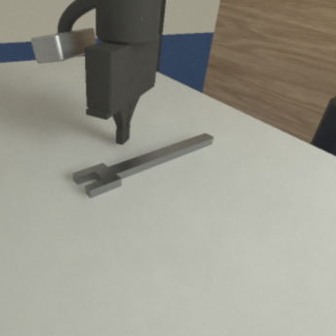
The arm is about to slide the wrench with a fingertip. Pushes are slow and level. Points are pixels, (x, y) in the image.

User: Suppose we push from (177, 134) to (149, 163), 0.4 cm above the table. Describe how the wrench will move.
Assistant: It slides, and turns clockwise by about 10° (seen from above).
